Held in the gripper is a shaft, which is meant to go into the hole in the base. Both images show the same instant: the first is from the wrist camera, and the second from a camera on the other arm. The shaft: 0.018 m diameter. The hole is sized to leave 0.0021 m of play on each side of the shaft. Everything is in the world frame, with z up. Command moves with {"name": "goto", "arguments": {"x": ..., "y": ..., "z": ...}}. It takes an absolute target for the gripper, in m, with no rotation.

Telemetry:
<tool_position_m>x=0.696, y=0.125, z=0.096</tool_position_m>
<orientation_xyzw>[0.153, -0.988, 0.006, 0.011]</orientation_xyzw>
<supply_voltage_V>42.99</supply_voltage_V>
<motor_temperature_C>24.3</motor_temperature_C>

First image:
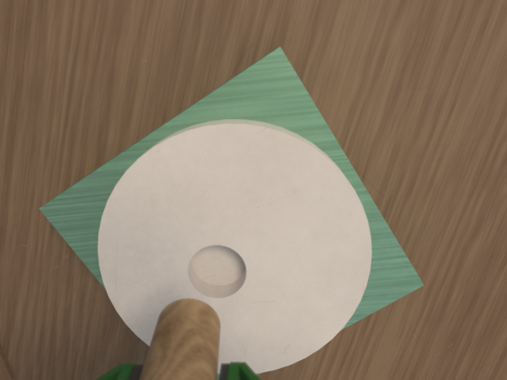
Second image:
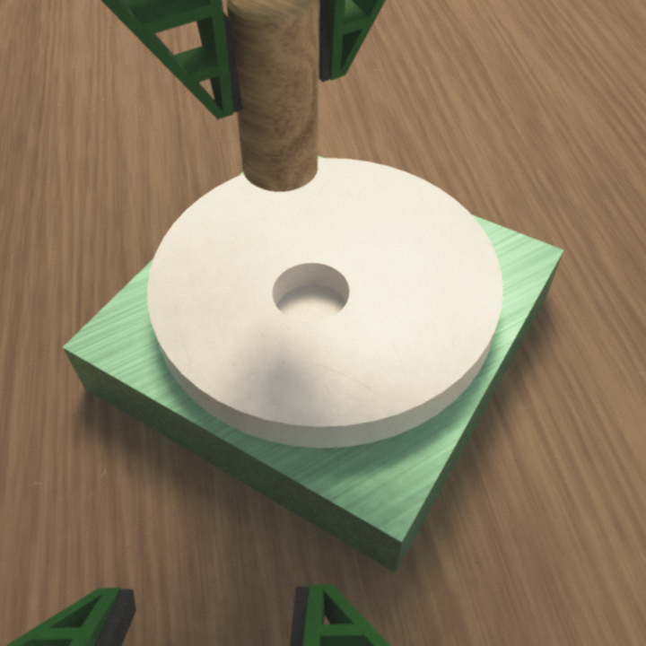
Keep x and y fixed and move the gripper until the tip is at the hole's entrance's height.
{"name": "goto", "arguments": {"x": 0.696, "y": 0.125, "z": 0.054}}
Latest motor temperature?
24.3 C
